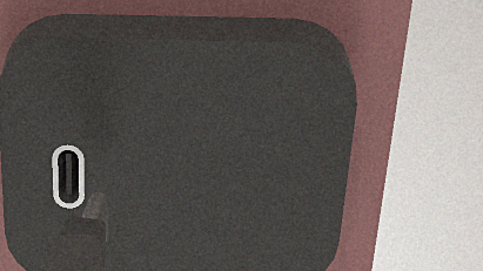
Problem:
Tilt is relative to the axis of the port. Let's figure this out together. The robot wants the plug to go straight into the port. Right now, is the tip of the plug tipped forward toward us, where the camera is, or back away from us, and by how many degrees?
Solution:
Forward toward us, 7.1 degrees.
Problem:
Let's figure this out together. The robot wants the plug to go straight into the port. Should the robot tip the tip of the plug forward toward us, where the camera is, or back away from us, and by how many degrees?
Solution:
Back away from us, 7.1 degrees.
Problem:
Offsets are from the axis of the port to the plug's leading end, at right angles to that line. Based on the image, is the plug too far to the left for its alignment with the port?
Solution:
No
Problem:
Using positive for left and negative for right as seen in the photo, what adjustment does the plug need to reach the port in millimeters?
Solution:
+5.0 mm
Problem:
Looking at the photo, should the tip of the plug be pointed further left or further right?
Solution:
It should be pointed further left.
